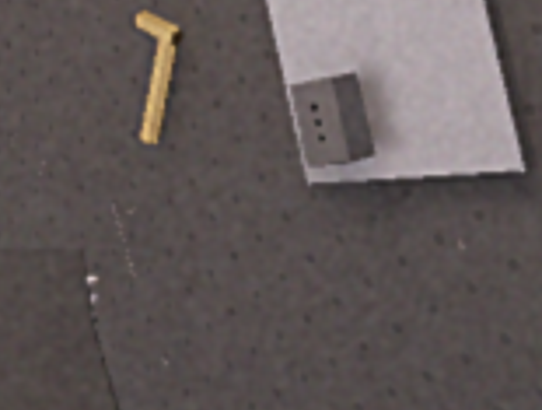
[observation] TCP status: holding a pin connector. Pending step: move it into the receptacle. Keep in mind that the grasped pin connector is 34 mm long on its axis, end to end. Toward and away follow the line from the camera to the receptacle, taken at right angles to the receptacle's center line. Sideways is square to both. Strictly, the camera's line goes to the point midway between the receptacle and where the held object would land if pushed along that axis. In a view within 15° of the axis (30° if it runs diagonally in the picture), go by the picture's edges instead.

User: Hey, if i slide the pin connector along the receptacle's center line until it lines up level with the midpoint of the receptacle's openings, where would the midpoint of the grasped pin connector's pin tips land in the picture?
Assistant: [374, 197]

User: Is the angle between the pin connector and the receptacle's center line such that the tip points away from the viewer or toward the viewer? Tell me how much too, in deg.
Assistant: Unclear from this view: somewhere between 25.0 degrees toward and 10.0 degrees away. I'd look again from closer, or from another side.

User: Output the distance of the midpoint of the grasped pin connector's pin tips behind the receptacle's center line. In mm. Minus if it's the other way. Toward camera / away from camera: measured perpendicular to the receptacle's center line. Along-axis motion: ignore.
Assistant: -7.1

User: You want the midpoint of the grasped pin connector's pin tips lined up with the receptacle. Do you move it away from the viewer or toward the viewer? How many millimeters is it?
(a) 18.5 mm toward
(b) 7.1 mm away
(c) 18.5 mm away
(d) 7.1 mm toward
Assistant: b

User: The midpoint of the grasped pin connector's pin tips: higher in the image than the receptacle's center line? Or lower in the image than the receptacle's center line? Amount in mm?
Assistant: 18.8 mm lower

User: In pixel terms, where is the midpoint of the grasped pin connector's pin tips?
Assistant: [95, 298]

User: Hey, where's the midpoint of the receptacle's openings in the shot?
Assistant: [317, 123]

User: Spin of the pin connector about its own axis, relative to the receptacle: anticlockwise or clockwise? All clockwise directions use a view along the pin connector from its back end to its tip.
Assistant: Clockwise

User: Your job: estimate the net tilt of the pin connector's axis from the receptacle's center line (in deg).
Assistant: 2.5
